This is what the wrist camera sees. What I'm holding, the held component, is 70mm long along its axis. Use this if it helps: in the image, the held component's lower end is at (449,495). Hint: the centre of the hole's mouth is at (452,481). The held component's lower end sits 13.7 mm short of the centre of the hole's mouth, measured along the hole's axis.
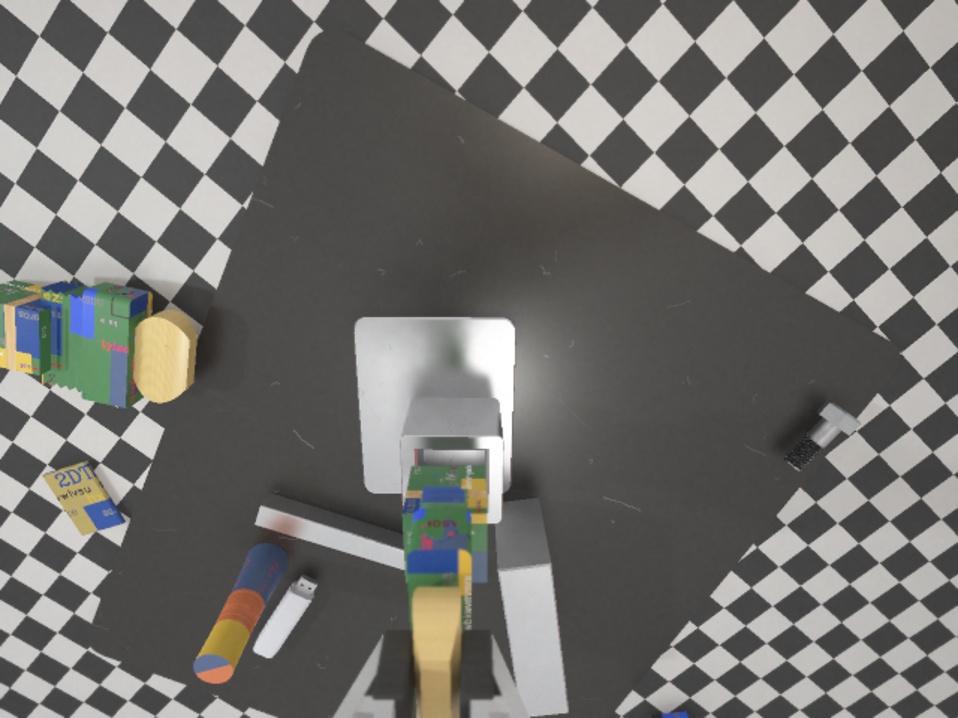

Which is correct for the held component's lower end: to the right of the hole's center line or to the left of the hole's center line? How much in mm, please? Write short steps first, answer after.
Tip at (449,495), hole at (452,481)
Gap along the axis ≈ 13.7 mm
Pushed straight in, it lands at (450,473)
Its miss has a component of 2.2 px to the left
Scale that way ≈ 2.93 px/mm
Offset = 2.2 / 2.93 = 0.8 mm
Answer: 0.8 mm left
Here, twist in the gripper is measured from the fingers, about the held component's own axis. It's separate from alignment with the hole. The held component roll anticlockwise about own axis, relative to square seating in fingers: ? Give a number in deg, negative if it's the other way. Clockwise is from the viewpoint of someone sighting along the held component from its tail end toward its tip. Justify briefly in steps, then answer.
Across its tip, its midline runs from (414,495) to (483,495)
Square in the fingers, that would run from (414,495) to (483,495)
So it's rolled about 0°
Answer: 0
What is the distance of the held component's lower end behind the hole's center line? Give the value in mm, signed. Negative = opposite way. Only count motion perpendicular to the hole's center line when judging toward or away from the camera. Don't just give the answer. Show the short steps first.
Tip at (449,495), hole at (452,481)
Gap along the axis ≈ 13.7 mm
Pushed straight in, it lands at (450,473)
Its miss has a component of 8.5 px toward the viewer
Scale that way ≈ 2.54 px/mm
Offset = 8.5 / 2.54 = 3.3 mm
Answer: -3.3
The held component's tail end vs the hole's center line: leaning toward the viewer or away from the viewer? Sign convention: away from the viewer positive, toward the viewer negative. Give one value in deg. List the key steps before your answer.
Tip at (449,495)
50 mm back along its center line: (441,617)
If it were straight, that would be at (440,617)
The difference has a component of 0.0 px toward the viewer
At about 3.36 px/mm, that's 0.0 / 3.36 = 0.0 mm
Its tail end leans asin(0.0 / 50) = 0° that way
Answer: 0
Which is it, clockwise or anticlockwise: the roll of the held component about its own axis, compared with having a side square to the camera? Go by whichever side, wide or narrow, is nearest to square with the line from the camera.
anticlockwise
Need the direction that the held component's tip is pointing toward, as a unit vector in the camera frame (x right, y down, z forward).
[0.00, -0.33, 0.94]
